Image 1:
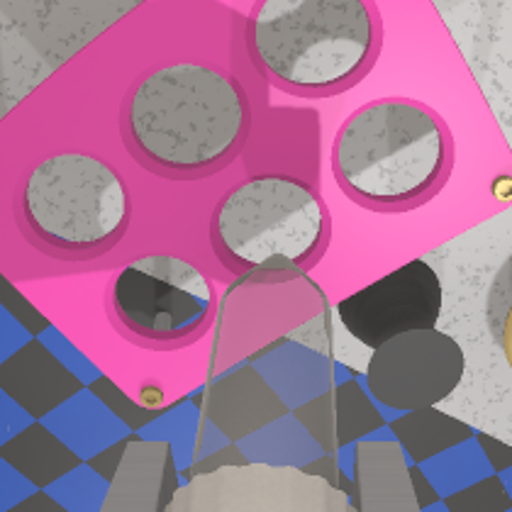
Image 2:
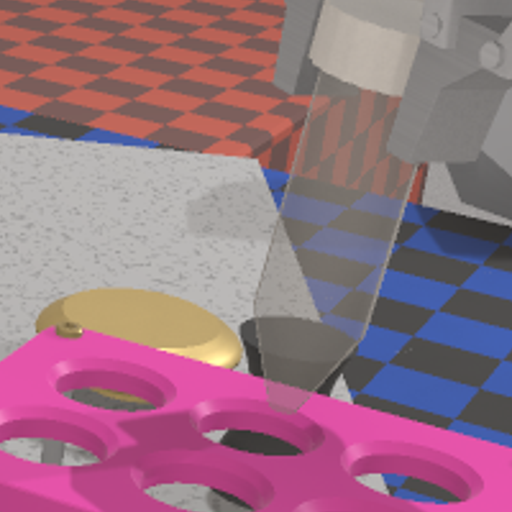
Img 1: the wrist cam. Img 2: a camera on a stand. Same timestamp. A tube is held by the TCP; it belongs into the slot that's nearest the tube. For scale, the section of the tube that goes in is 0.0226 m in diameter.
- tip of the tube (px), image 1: (278, 264)
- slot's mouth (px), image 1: (270, 230)
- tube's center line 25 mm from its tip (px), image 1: (273, 329)
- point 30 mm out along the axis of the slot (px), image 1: (277, 297)
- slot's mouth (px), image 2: (256, 426)
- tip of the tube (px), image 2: (282, 407)
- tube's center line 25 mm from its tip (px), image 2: (315, 297)
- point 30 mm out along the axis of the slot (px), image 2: (279, 288)
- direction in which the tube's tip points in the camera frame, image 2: [-0.17, 0.91, 0.39]
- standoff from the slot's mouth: 3 mm
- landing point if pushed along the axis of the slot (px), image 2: (280, 418)
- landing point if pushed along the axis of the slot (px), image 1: (277, 259)

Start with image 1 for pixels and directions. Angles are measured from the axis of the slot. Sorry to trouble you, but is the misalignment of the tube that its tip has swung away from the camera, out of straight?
No

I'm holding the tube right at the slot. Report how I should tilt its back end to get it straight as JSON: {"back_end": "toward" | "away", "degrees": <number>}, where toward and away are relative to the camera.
{"back_end": "toward", "degrees": 3}

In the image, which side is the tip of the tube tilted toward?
Right

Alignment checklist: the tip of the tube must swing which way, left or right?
left

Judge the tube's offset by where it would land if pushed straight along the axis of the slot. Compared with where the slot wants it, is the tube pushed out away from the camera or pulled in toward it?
Pushed out

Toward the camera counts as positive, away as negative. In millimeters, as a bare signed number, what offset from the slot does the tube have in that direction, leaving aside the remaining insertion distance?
-7

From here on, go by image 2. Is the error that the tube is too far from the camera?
Yes
